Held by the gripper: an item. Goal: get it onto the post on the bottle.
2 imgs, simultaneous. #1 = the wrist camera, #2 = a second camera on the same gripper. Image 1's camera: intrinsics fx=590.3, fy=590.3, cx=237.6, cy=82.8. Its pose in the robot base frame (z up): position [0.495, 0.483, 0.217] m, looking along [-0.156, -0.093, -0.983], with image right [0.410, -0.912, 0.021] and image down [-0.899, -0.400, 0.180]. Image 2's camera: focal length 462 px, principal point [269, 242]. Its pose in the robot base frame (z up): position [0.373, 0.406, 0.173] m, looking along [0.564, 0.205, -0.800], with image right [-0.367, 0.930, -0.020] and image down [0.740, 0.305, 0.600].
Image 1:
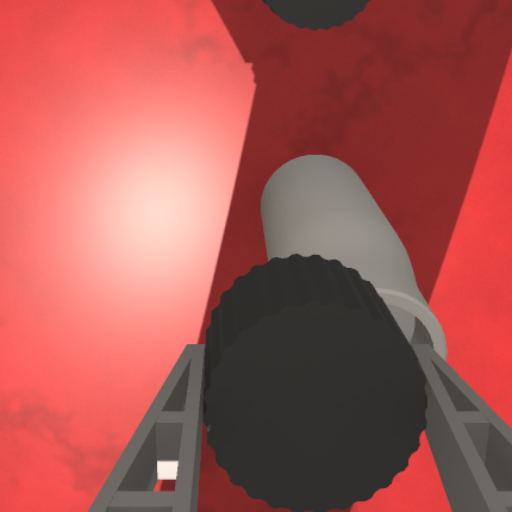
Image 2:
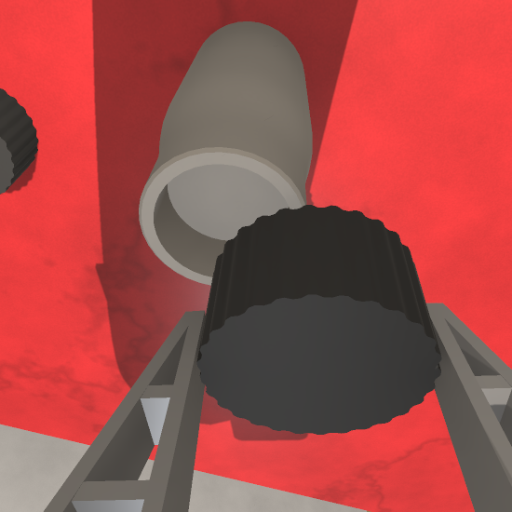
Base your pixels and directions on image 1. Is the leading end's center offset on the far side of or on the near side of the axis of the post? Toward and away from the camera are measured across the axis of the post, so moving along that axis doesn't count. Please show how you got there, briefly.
Image 1: leading end at [299, 344], post at [372, 359]
Image 2: leading end at [313, 285], post at [223, 226]
Let g be the gap along the axis, d the offset away from image 1's camera, and s the offset to the right in image 1
s ≈ -14.8 mm
In image 1 it looks -7.4 mm out along the axis: 0.61 g + 0.79 d + 0.06 s = -7.4
In image 2 it looks 8.6 mm out along the axis: 0.58 g - 0.7 d + 0.42 s = 8.6
Solving: g = 8.1 mm, d = -14.5 mm
=> near side

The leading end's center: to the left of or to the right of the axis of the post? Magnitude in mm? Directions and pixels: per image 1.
14.8 mm left
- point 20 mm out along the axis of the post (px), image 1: [397, 423]
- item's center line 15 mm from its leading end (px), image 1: [310, 388]
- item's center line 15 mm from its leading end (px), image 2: [315, 345]
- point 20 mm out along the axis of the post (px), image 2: [211, 292]
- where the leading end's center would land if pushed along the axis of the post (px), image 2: [310, 260]
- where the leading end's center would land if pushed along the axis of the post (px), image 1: [295, 323]

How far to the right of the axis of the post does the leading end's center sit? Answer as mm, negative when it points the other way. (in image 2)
19.1

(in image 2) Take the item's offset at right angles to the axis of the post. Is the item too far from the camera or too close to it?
Too far from the camera, by 8.2 mm.
